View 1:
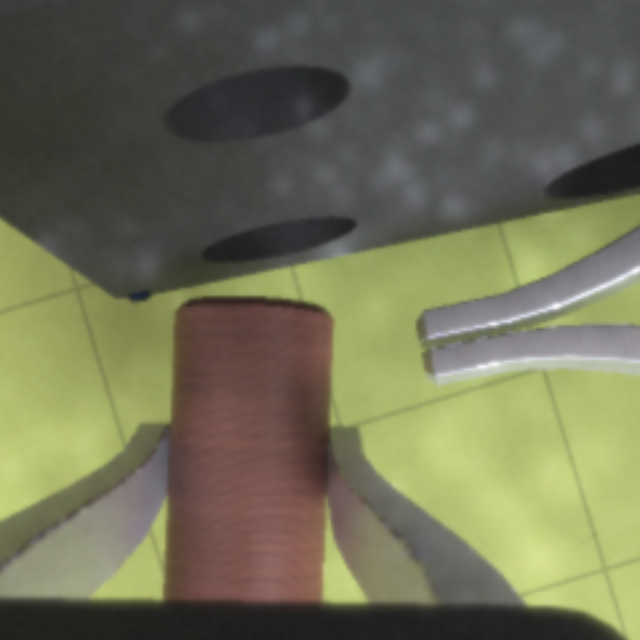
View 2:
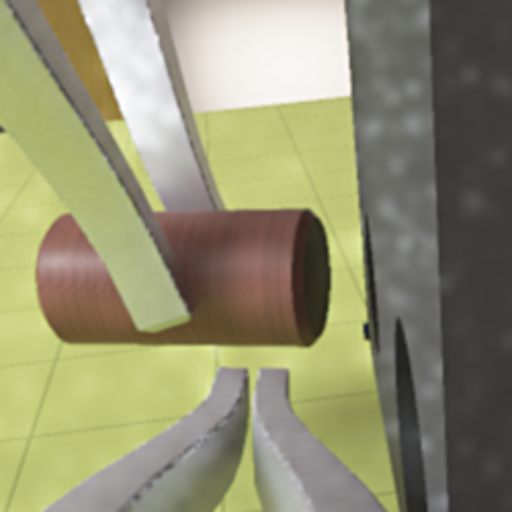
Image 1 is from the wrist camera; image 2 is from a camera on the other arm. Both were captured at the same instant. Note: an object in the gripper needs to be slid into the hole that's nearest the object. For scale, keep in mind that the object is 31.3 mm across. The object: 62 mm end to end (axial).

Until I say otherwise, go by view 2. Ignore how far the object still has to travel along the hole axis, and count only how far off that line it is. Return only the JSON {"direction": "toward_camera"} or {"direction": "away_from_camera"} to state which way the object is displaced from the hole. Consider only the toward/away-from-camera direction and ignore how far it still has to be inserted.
{"direction": "away_from_camera"}
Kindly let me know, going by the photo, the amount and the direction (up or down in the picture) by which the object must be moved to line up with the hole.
Down, 3 mm
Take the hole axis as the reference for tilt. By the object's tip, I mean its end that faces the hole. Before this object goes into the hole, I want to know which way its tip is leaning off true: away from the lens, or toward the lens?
Toward the lens
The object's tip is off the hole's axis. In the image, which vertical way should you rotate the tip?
Up
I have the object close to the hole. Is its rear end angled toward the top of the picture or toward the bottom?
Top
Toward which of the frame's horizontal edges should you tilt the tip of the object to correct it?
Toward the top edge
